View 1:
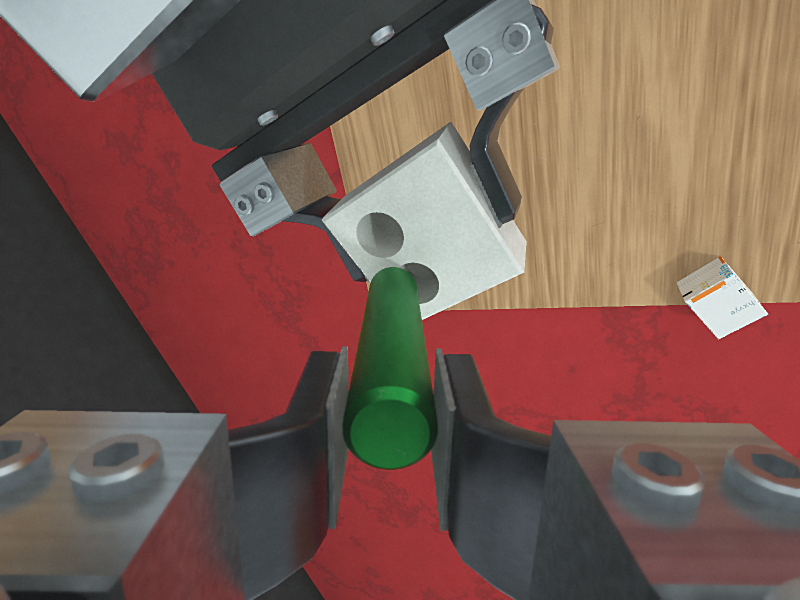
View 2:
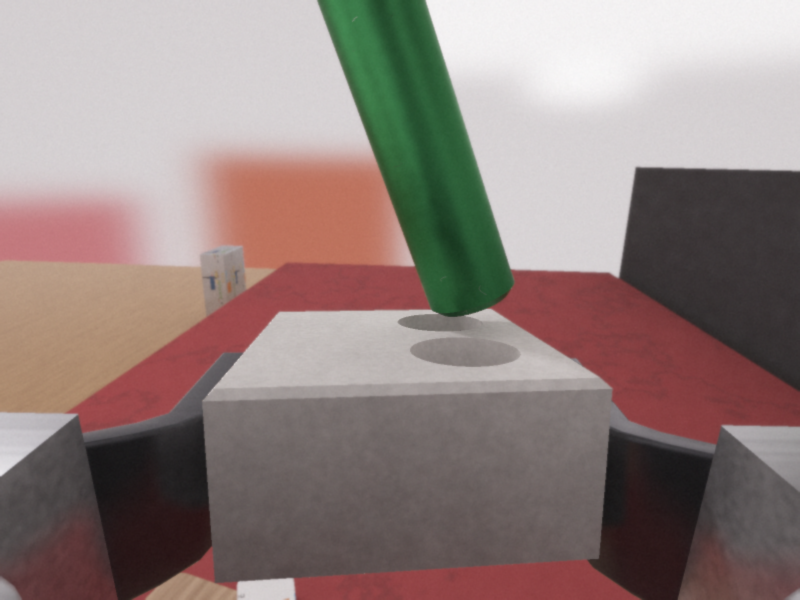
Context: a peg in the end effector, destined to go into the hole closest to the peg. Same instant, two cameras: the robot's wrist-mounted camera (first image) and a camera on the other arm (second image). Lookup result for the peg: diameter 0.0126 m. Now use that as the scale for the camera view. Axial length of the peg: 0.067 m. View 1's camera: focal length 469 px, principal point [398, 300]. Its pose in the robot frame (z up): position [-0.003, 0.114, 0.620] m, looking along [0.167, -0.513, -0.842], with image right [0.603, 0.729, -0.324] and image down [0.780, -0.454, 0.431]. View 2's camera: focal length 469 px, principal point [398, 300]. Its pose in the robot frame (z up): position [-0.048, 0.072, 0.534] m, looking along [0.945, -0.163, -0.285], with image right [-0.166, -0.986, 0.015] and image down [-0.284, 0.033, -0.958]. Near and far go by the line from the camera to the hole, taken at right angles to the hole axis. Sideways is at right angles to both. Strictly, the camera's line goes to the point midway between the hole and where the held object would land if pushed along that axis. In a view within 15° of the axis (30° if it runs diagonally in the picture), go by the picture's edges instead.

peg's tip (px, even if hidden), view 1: [393, 288]
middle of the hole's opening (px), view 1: [415, 283]
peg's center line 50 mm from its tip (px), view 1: [391, 373]
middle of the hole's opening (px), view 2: [439, 321]
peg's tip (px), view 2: [474, 301]
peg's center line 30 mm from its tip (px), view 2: [401, 90]
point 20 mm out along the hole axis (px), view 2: [442, 185]
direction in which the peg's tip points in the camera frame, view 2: [0.35, 0.90, 0.25]
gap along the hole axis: 3.6 mm
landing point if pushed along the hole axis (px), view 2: [473, 325]
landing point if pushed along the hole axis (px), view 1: [396, 282]
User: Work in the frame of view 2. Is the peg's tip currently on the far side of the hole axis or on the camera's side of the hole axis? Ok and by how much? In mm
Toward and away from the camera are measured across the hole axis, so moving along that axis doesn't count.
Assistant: camera's side, 1.9 mm
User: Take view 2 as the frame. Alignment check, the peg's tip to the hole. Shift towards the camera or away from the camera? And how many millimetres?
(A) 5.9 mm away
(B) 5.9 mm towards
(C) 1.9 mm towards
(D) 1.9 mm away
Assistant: D
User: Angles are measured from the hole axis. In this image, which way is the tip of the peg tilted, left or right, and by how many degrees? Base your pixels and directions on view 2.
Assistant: Right, 19.6 degrees
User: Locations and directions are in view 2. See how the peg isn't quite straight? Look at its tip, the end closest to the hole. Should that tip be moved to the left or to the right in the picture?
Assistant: Left
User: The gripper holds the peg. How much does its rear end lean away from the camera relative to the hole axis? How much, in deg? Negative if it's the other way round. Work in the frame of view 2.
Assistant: -8.7
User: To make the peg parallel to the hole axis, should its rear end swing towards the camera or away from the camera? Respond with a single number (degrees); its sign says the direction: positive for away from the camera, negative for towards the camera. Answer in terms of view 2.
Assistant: 8.7
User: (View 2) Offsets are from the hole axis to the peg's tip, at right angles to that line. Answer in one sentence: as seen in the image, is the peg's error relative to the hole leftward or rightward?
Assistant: Its error is rightward.
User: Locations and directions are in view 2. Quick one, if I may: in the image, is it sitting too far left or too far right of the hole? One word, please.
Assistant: right
